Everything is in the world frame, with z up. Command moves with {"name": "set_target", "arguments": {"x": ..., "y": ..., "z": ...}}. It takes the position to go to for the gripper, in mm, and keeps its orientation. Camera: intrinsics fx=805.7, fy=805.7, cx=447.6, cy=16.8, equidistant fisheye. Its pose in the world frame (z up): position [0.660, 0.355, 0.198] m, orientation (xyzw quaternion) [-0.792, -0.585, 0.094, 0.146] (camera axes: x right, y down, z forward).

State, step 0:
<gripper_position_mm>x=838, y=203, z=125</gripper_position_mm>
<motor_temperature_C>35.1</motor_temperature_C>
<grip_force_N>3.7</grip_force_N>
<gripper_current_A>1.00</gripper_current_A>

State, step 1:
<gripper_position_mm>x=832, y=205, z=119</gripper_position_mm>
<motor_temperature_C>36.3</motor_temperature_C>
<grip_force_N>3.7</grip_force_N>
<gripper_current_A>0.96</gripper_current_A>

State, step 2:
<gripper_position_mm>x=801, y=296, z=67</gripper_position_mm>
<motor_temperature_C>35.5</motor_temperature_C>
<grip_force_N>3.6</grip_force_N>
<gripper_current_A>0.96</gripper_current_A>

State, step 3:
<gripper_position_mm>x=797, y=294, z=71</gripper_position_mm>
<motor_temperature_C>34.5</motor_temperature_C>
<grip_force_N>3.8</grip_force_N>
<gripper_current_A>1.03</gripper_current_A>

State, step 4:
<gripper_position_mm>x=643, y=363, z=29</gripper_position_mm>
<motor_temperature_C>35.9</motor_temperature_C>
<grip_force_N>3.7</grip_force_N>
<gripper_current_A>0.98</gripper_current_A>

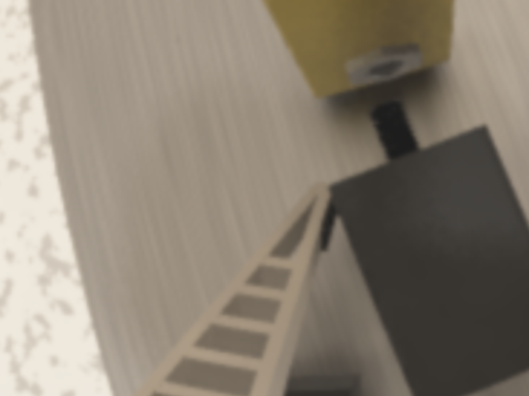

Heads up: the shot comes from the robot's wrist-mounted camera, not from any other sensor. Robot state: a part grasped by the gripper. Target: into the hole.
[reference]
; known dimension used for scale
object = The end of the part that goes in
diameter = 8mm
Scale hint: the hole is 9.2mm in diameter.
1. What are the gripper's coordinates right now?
x=643, y=363, z=29
